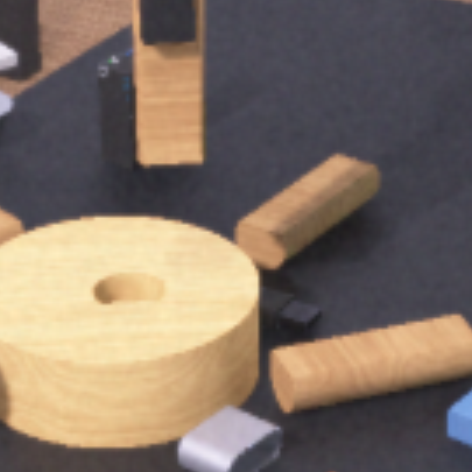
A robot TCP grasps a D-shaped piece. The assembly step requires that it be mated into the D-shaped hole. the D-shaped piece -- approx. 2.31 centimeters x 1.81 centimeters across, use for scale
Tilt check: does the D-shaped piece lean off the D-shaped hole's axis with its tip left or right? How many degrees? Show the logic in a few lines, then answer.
Tip at (172, 156)
30 mm back along its center line: (169, 71)
If it were straight, that would be at (170, 74)
The difference has a component of 0.1 px left
At about 3.04 px/mm, that's 0.1 / 3.04 = 0.0 mm
Its upper end leans asin(0.0 / 30) = 0° that way
Answer: 0 degrees

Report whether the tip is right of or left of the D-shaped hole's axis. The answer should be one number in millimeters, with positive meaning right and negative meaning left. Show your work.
Tip at (172, 156), D-shaped hole at (129, 290)
Gap along the axis ≈ 50.9 mm
Pushed straight in, it lands at (175, 287)
Its miss has a component of 45.4 px right
Scale that way ≈ 2.85 px/mm
Offset = 45.4 / 2.85 = 15.9 mm
Answer: 15.9

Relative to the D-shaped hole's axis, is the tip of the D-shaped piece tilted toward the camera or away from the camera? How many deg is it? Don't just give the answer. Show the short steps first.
If it were straight, the D-shaped piece would be seen about 64° from end-on
It's seen about 69° from end-on
Its upper end leans 69 - 64 = 5° away from the camera, so its tip points toward the camera
Answer: toward, 5 degrees
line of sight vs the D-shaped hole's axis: 60 degrees
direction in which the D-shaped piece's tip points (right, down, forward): [0.04, 0.89, 0.45]
